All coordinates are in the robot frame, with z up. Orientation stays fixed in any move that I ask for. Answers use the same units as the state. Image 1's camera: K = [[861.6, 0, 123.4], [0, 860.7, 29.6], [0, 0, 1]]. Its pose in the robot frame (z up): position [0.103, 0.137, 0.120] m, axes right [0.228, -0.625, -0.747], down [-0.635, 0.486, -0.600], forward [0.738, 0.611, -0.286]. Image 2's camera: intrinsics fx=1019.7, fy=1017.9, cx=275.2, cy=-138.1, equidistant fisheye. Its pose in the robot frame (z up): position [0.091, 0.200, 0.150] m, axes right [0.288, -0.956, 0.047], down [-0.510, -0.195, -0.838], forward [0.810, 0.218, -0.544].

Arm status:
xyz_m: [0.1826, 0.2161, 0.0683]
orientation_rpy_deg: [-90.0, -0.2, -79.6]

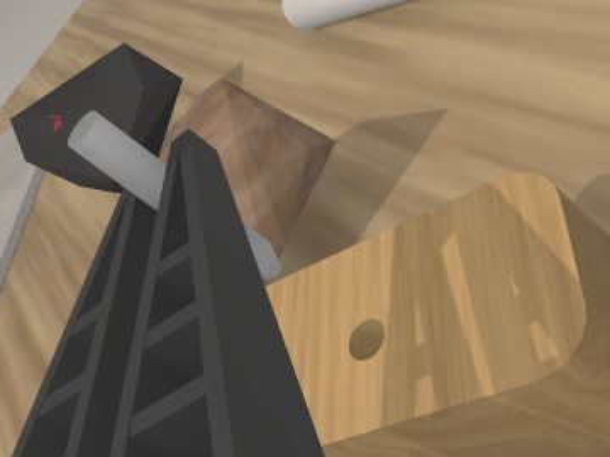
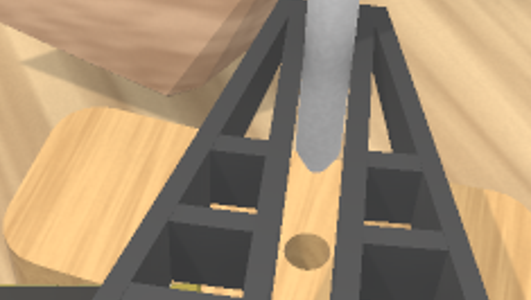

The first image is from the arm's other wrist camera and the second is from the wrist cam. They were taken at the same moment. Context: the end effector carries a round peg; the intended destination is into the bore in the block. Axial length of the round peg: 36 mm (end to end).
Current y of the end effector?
0.2161
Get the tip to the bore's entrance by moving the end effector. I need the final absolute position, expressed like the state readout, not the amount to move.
[0.1824, 0.2159, 0.0488]
